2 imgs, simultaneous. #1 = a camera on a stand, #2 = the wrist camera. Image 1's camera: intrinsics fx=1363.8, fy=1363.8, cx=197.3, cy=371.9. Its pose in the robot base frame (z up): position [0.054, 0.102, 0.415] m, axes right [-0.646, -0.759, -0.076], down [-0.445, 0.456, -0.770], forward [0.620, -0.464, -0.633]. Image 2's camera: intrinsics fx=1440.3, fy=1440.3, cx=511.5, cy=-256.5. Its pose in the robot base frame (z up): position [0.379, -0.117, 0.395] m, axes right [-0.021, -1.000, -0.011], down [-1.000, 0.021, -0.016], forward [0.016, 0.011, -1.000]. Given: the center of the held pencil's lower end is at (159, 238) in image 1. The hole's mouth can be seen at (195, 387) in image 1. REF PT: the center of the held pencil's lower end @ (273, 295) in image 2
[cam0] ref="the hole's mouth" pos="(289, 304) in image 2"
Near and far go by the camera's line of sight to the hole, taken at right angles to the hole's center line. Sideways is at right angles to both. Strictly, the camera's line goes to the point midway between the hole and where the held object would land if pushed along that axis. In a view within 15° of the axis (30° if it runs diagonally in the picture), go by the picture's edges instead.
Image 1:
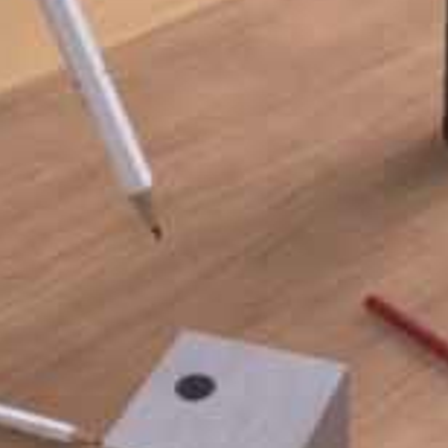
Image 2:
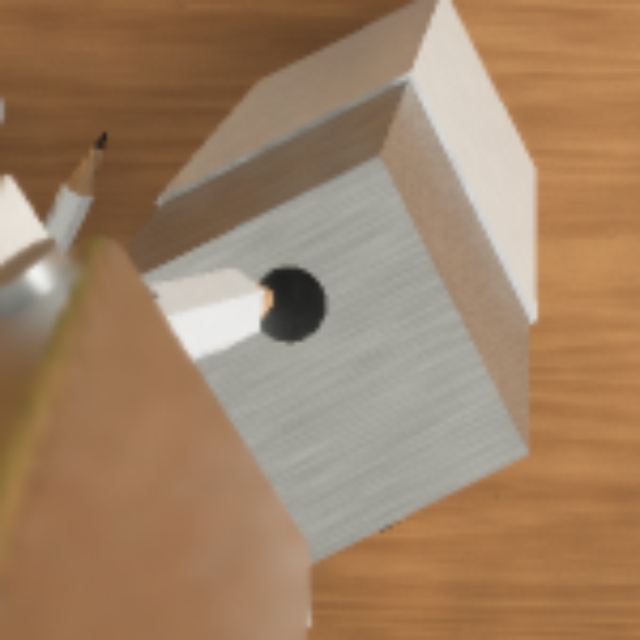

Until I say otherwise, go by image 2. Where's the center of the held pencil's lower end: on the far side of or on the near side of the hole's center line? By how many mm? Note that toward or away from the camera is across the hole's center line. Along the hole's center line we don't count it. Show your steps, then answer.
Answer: Image 2: leading end at (273, 295), hole at (289, 304)
Image 1: leading end at (159, 238), hole at (195, 387)
Let g be the gap along the axis, d the offset away from image 2's camera, and s the offset to the right in image 2
s ≈ -2.6 mm
In image 2 it looks -0.2 mm out along the axis: 0.38 g + 0.93 d + 0.01 s = -0.2
In image 1 it looks 41.9 mm out along the axis: 0.77 g - 0.63 d + 0.12 s = 41.9
Solving: g = 41.0 mm, d = -16.9 mm
=> 16.9 mm to the near side
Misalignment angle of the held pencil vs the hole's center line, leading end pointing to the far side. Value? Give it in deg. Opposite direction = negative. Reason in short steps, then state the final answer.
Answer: Leading end at (273, 295)
30 mm back along its center line: (188, 319)
If it were straight, that would be at (224, 396)
The difference has a component of 48.0 px to the near side
At about 9.13 px/mm, that's 48.0 / 9.13 = 5.3 mm
Its rear end leans asin(5.3 / 30) = 10° that way, so its leading end points to the far side
=> 10
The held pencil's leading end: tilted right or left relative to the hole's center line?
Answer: right
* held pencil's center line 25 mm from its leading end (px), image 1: (125, 159)
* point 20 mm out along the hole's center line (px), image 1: (189, 332)
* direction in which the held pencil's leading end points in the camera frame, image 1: [0.35, 0.79, 0.51]
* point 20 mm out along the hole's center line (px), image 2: (266, 356)
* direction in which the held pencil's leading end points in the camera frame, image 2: [0.16, 0.28, 0.95]
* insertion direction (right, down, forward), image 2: [0.01, 0.02, 1.00]
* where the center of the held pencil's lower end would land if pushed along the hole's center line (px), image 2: (319, 200)
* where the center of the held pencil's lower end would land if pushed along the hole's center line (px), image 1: (172, 354)
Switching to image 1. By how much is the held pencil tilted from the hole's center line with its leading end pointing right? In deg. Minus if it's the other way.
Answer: 16
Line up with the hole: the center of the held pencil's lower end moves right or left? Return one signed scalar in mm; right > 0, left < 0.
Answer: 5.5
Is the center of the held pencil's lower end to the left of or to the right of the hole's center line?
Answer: left
